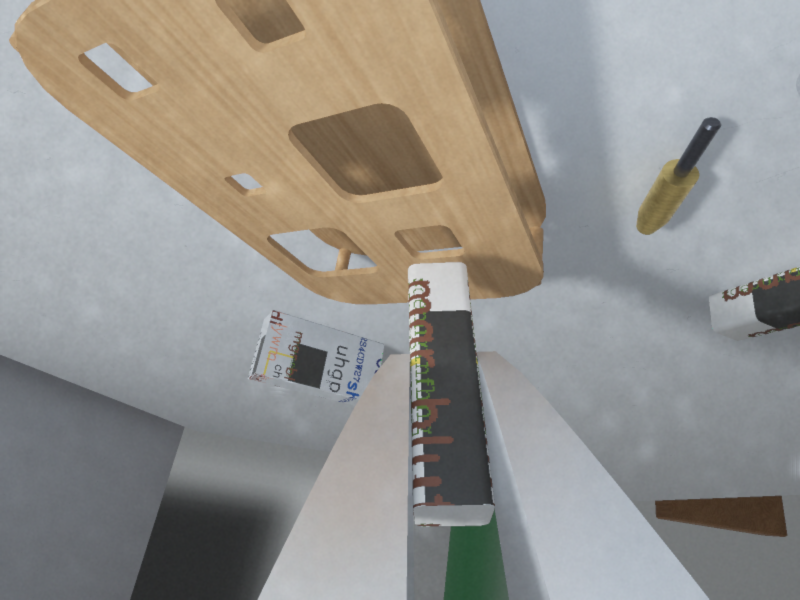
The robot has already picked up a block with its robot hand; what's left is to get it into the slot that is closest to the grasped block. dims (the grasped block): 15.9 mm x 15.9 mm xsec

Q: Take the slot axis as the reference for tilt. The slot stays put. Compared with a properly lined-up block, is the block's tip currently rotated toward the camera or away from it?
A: The tip is rotated 14.8° away from the camera.

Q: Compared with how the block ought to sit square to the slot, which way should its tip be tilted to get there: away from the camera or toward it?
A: Toward it

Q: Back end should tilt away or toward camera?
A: away

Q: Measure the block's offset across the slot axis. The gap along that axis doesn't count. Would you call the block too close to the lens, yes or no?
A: No

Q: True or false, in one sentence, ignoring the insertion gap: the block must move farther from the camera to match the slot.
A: False, it must not move farther from the camera.

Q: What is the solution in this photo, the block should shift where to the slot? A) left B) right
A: A

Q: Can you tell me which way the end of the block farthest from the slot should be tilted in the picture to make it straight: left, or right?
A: Left

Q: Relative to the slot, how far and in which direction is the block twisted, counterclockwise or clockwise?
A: It's twisted 21.5° clockwise.

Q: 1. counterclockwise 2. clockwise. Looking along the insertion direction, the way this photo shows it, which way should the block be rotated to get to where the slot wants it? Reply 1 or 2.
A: 1
